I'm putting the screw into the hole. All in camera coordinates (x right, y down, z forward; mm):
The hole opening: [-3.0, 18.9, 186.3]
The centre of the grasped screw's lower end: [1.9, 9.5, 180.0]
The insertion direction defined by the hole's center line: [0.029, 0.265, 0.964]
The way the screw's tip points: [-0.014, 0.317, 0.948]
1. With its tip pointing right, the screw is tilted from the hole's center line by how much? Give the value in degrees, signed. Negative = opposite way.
-2

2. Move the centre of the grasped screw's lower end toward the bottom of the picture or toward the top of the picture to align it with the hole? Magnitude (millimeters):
Down, 7 mm

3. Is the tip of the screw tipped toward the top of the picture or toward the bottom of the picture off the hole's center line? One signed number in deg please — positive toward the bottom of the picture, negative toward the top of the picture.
3

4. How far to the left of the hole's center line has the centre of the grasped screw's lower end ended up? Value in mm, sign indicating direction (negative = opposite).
-5
